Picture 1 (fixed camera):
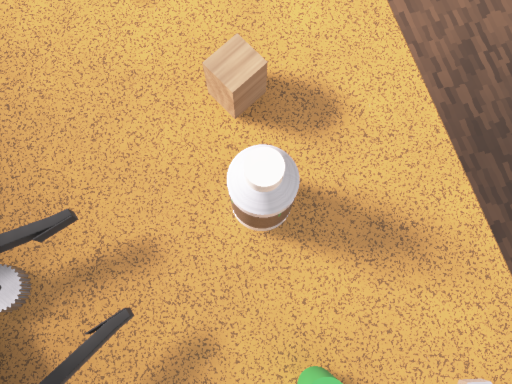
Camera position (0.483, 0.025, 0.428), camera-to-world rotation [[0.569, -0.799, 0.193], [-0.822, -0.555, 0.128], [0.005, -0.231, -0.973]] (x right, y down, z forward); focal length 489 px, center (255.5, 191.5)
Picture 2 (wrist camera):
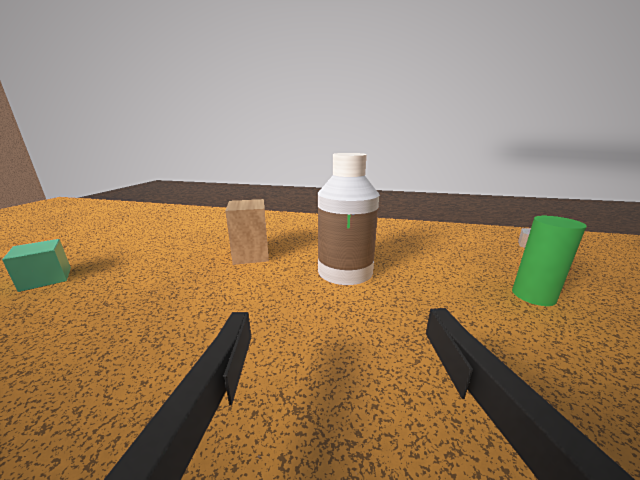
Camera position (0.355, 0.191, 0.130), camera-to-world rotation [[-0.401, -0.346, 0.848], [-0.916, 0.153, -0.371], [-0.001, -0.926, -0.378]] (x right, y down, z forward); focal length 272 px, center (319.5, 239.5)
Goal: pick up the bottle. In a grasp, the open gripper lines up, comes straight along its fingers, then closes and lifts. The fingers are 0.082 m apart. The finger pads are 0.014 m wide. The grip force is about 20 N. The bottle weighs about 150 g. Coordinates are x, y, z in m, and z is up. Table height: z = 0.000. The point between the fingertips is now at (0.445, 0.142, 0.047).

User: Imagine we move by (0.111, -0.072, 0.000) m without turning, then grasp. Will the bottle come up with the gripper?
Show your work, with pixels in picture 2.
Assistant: Open fingertips: (308, 228) and (398, 227)
Their height above the table: 0.048 m
Way in: clear.
The fingers overlap it by 0.020 m from their tips.
Width at the pads: 0.051 m
Once gripped, the pads press on it about 20° from head-on.
Weight: about 150 g
Center of mass: (346, 226)
The pads can hold that.
Answer: Yes.
